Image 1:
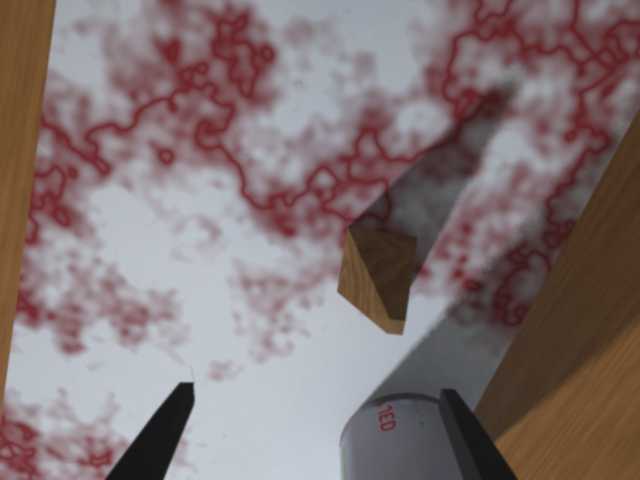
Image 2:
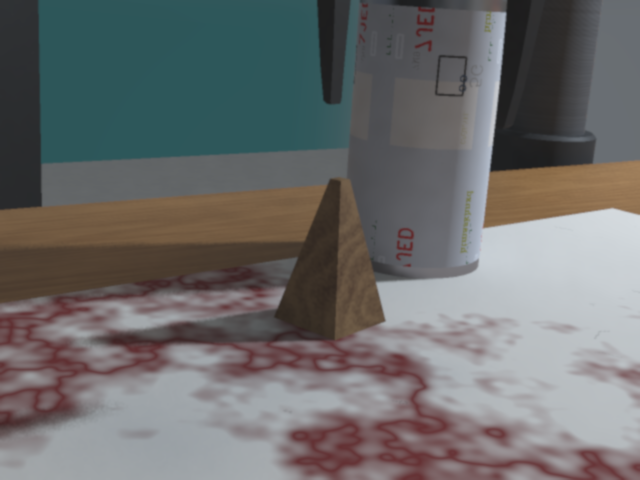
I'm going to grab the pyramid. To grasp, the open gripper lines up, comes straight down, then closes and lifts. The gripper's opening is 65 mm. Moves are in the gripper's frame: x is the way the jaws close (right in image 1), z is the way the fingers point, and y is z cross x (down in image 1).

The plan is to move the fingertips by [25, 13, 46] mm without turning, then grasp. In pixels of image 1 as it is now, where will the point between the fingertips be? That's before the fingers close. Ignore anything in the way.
[385, 347]

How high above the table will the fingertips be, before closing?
35 mm

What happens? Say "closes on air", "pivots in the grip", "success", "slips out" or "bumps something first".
closes on air

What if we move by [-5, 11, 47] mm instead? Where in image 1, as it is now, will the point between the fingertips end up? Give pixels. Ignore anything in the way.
[305, 337]

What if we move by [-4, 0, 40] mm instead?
[307, 319]

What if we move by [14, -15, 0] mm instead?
[373, 347]

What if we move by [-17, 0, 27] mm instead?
[265, 339]

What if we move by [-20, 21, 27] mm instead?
[257, 392]

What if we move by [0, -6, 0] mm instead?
[317, 374]
